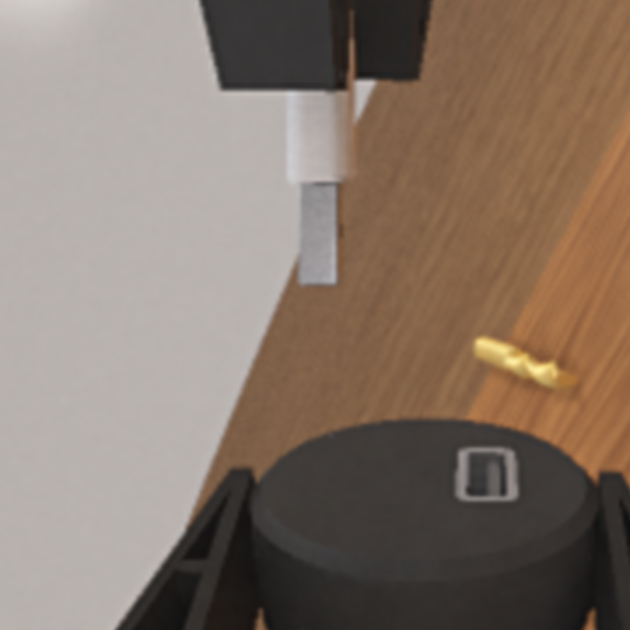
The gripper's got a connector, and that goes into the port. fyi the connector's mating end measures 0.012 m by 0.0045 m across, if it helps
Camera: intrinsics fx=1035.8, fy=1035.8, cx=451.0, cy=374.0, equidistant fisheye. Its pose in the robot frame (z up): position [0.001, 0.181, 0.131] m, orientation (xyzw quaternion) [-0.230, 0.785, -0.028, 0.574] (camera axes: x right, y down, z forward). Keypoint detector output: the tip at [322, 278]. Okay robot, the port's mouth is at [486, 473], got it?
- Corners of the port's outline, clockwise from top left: [467, 452], [505, 452], [508, 496], [466, 496]
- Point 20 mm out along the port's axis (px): [488, 312]
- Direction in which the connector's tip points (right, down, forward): [-0.01, 0.98, 0.21]
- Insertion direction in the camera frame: [0.00, 0.94, 0.34]
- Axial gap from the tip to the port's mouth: 21.3 mm
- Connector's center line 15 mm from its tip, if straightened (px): [318, 158]
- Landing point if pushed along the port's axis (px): [329, 438]

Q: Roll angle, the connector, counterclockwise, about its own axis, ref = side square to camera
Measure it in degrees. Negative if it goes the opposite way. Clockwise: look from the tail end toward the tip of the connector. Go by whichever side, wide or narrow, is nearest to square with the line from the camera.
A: -4

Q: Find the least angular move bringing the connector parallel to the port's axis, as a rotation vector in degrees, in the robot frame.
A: [-2, -3, -7]

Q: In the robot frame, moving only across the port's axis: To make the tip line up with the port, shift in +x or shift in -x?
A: -x

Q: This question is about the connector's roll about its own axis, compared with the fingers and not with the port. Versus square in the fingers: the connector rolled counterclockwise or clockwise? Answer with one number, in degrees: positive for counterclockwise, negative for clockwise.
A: 28

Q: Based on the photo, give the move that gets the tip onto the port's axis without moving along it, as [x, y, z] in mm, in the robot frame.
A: [-15.2, -6.9, -15.5]

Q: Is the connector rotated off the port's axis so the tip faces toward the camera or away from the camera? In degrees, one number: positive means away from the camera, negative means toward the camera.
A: -8

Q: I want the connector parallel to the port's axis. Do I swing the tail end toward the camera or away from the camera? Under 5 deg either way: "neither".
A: Toward

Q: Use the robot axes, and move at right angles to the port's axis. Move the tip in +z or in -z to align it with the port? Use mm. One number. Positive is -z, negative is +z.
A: 15.5

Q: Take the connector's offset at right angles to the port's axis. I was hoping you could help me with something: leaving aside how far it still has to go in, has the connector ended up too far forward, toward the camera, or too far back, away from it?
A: back
